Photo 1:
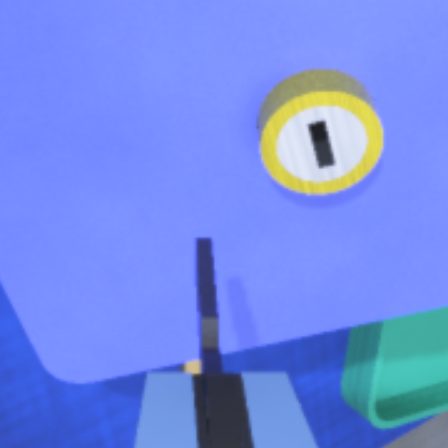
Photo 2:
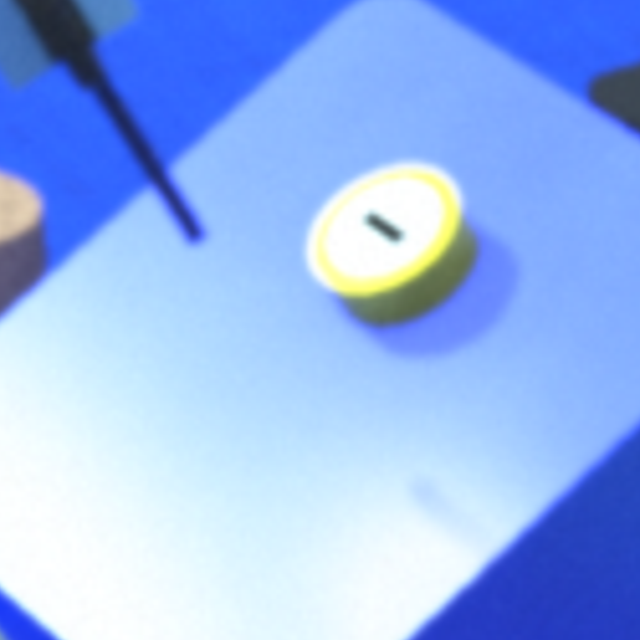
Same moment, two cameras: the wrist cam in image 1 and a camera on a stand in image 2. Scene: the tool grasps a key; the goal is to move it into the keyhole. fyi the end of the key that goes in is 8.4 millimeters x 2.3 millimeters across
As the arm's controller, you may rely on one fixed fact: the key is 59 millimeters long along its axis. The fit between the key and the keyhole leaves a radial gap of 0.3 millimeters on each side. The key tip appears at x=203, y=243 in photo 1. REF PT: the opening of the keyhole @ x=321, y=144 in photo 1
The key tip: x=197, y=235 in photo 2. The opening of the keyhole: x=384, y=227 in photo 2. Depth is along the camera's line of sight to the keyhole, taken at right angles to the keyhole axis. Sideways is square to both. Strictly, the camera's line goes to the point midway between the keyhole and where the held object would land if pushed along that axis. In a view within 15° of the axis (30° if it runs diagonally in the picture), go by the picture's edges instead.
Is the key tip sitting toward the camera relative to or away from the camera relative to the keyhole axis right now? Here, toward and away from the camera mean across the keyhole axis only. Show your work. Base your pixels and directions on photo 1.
Photo 1: leading end at x=203, y=243, keyhole at x=321, y=144
Photo 2: leading end at x=197, y=235, keyhole at x=384, y=227
Let g be the gap along the axis, d the offset away from photo 1's camera, and s the offset to the right in photo 1
s ≈ -20.1 mm
In photo 1 it looks 10.6 mm out along the axis: 0.55 g + 0.83 d + 0.09 s = 10.6
In photo 2 it looks 10.9 mm out along the axis: 0.76 g - 0.64 d + 0.1 s = 10.9
Solving: g = 19.0 mm, d = 2.4 mm
So: Away
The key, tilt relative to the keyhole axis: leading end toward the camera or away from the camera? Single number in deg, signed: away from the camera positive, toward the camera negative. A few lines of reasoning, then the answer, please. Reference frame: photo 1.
If it were straight, the key would be seen about 38° from end-on
It's seen about 40° from end-on
Its tail end leans 40 - 38 = 2° away from the camera, so its leading end points toward the camera
So: -2
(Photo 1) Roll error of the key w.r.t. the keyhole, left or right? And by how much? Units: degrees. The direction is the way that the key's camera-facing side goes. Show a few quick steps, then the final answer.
Across its leading end, its midline runs from x=195, y=243 to x=211, y=244
Matched to the keyhole, that would run from x=195, y=245 to x=210, y=242
So it's rolled about 17° right
So: Right, 17°
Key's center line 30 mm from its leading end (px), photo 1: x=212, y=393
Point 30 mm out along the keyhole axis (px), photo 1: x=347, y=260
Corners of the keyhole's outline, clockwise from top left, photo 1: x=307, y=124, x=324, y=119, x=335, y=164, x=318, y=168
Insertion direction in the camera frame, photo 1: [0.00, -0.60, 0.80]
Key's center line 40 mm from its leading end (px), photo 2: x=54, y=11
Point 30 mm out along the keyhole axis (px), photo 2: x=283, y=61
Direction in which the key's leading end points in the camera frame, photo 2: [0.40, 0.52, 0.75]
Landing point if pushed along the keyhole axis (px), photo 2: x=262, y=337
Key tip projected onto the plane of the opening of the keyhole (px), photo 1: x=199, y=173
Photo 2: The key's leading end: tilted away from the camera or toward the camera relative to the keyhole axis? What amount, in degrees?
Away, 2°
